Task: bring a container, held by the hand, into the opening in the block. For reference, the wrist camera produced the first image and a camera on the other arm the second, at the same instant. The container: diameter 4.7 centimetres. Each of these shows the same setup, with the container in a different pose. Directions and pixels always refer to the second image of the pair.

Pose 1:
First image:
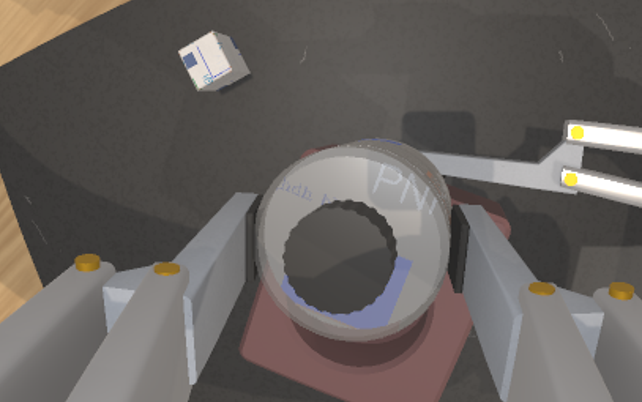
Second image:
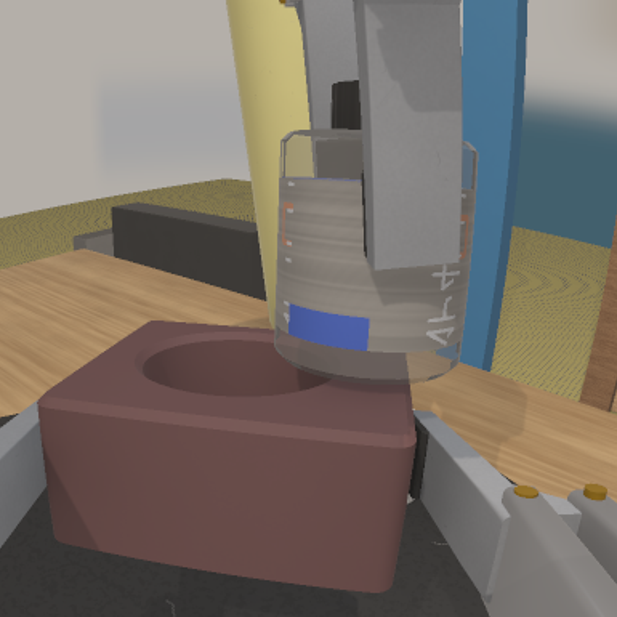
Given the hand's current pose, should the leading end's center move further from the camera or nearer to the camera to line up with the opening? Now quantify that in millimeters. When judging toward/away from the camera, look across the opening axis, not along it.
0 mm

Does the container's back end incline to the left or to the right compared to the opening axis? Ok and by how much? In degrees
0.2° left

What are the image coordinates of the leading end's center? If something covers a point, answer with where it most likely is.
(366, 355)

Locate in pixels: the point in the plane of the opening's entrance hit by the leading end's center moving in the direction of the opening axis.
(365, 366)

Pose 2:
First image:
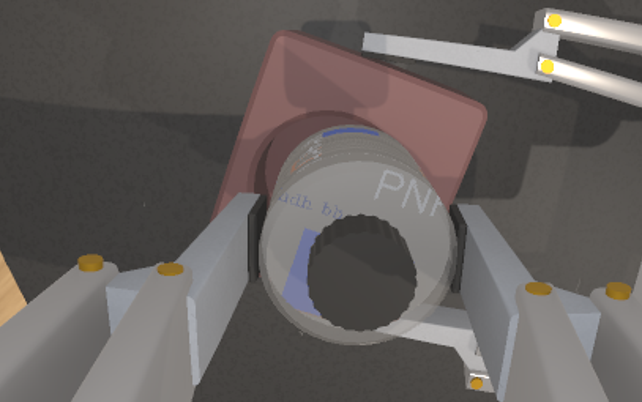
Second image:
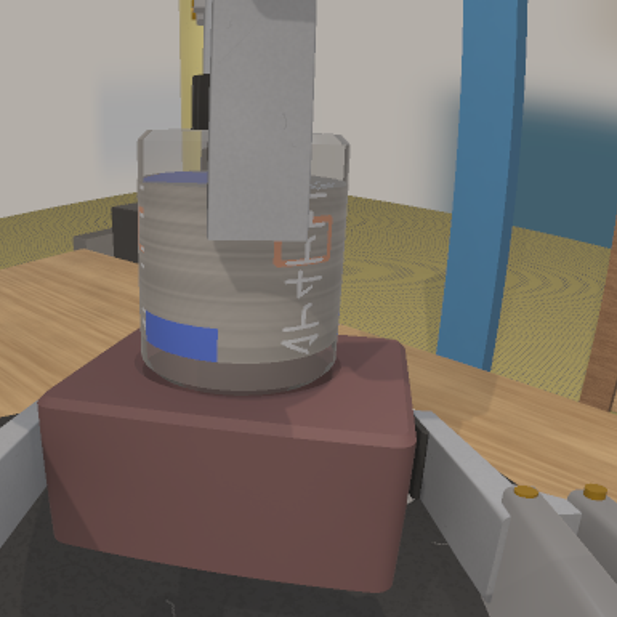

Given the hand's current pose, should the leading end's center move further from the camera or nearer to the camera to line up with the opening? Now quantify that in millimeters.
7 mm further

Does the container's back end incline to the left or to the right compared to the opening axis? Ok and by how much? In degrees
0.2° right

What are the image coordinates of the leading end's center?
(238, 357)

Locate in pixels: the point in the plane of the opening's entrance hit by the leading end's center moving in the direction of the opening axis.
(238, 367)

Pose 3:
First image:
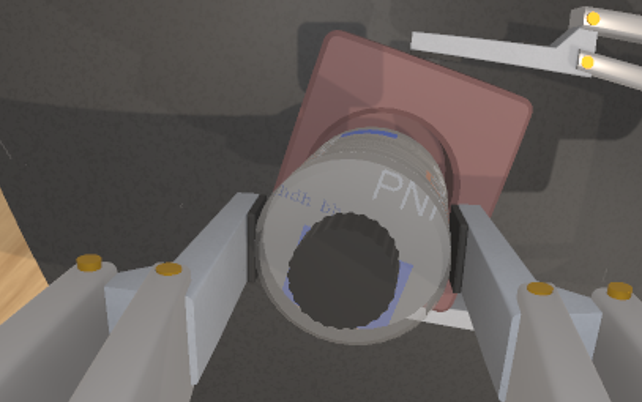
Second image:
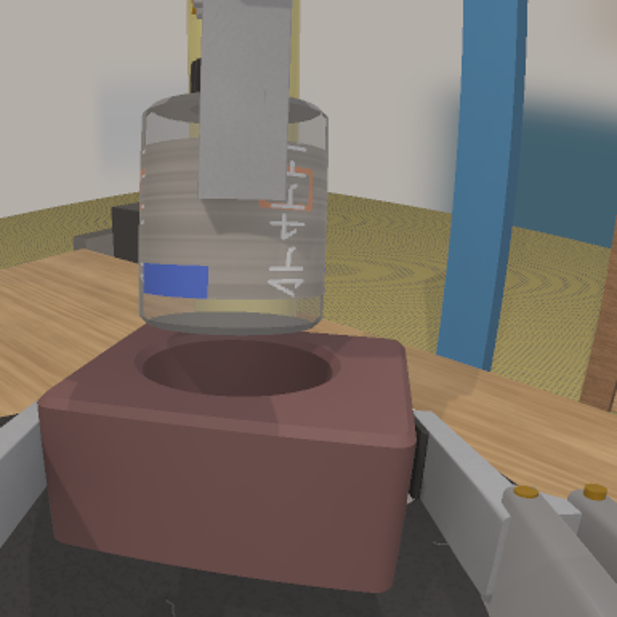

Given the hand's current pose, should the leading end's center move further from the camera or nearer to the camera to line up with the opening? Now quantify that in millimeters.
3 mm nearer

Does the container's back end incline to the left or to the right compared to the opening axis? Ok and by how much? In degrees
0.1° right

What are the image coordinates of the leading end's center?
(230, 321)

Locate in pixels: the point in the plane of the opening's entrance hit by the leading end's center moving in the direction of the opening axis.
(230, 355)
